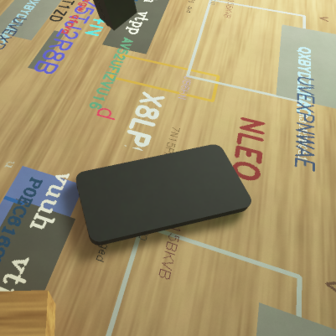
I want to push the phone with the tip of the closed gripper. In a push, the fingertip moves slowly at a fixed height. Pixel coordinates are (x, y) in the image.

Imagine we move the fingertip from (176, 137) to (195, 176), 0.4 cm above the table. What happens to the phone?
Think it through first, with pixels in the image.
In the image, it goes mostly down.
The center of mass is at (160, 191).
The push's line passes right of the center of mass.
Pushing down, right of the center of mass, turns it clockwise.
Answer: It slides, and turns clockwise by about 25° (seen from above).
